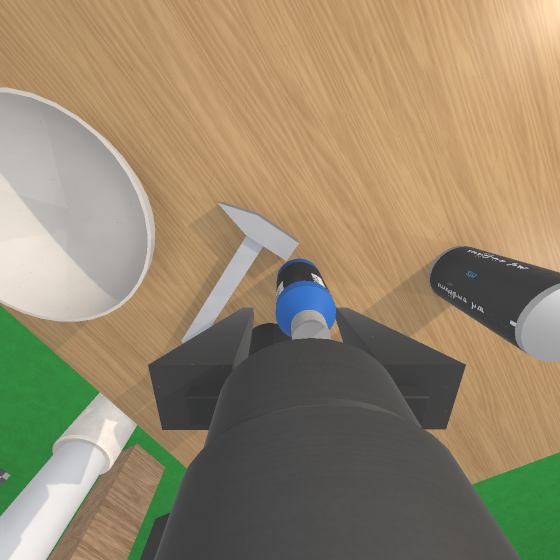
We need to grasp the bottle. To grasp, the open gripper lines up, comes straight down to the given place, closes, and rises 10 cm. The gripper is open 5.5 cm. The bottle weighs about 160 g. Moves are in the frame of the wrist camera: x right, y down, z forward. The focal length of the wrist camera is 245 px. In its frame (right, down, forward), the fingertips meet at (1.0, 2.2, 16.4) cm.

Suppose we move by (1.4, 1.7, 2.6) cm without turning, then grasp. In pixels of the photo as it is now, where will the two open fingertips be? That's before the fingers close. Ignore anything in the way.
(275, 330) and (346, 330)

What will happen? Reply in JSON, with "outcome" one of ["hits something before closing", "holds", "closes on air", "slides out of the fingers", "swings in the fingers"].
{"outcome": "holds"}

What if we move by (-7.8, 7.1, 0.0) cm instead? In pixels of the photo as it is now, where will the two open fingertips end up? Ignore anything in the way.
(137, 419) and (219, 419)

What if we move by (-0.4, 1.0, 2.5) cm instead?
(251, 321) and (323, 321)
